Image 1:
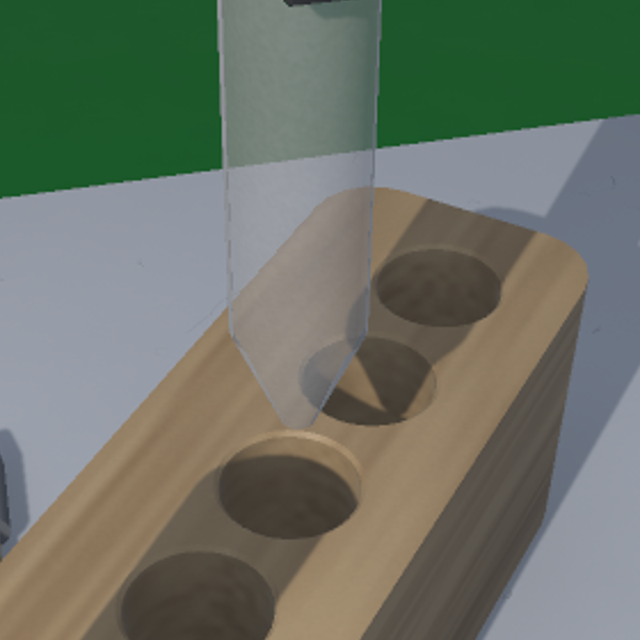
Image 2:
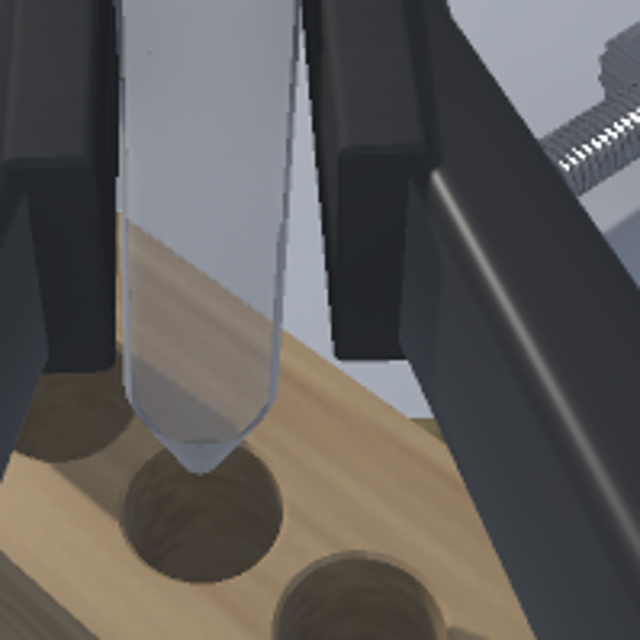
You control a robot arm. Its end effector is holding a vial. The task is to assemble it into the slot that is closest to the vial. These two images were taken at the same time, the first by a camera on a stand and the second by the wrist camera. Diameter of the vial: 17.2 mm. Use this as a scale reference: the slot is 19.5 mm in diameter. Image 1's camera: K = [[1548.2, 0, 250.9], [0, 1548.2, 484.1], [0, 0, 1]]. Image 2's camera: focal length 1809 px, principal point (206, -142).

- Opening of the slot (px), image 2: (203, 505)
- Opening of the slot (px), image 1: (289, 483)
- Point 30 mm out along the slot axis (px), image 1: (292, 310)
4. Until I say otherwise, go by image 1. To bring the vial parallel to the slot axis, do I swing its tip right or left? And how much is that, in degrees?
Left, 0.6 degrees
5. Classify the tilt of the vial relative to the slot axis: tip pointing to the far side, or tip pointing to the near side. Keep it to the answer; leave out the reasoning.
Near side
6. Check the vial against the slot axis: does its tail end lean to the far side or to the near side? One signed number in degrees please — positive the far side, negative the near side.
+2.3
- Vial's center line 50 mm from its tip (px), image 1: (299, 68)
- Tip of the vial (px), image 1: (298, 418)
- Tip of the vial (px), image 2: (200, 457)
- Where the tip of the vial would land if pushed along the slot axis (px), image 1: (297, 481)
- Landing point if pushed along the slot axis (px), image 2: (203, 513)
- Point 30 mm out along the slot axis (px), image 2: (194, 354)
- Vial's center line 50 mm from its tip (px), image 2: (205, 168)
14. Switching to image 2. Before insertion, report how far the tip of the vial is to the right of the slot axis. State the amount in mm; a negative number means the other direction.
-0.1
